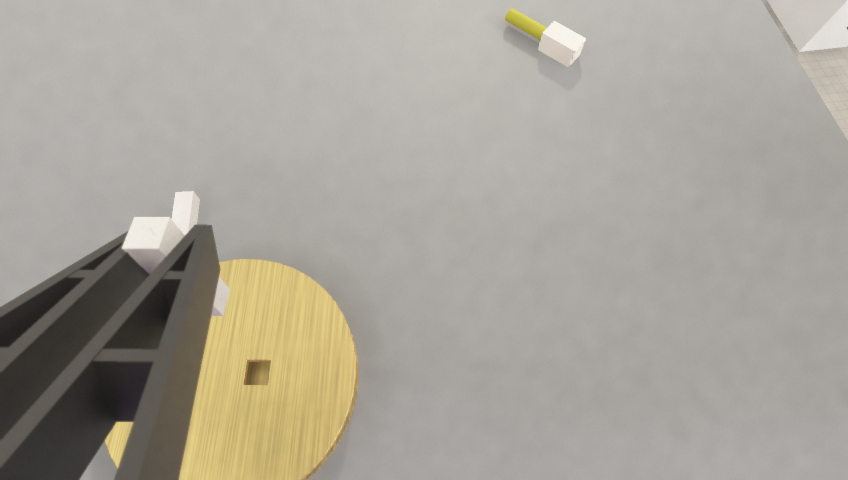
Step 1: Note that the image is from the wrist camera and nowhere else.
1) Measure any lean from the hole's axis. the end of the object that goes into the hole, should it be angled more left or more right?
left

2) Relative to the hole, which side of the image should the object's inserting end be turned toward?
Left

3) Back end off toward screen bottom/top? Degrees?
Toward screen top, 7°

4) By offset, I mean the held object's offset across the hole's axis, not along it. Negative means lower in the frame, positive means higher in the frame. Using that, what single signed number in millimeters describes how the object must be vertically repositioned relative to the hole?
-7.6 mm

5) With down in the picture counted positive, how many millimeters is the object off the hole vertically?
-7.6 mm

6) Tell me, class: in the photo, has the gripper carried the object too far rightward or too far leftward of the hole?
It has carried it too far rightward.
